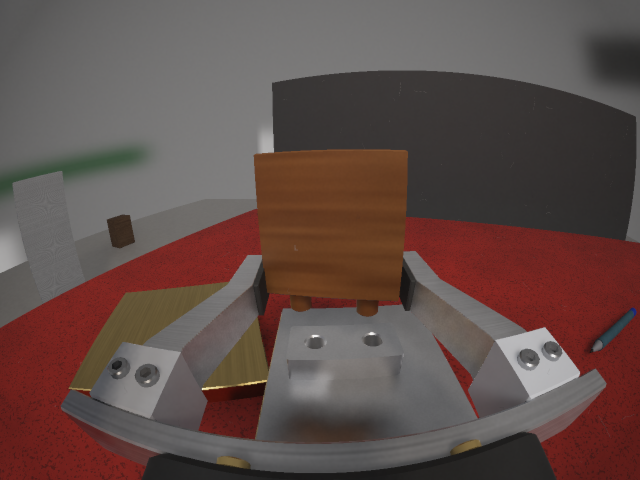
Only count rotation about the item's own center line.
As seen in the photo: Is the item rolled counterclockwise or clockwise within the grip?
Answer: clockwise
